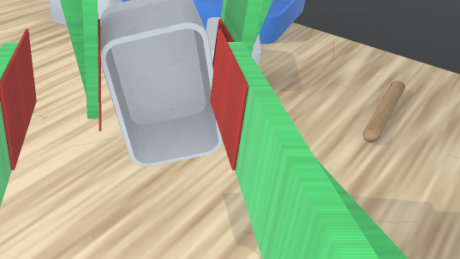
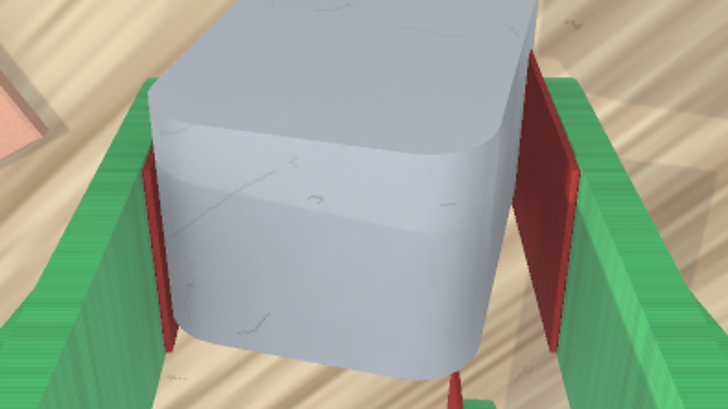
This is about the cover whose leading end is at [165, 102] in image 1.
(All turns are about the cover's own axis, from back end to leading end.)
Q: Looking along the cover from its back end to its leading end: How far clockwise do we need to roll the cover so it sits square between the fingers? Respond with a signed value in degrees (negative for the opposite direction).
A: -14

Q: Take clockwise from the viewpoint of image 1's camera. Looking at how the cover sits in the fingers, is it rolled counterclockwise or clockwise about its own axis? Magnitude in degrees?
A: Counterclockwise, 14°
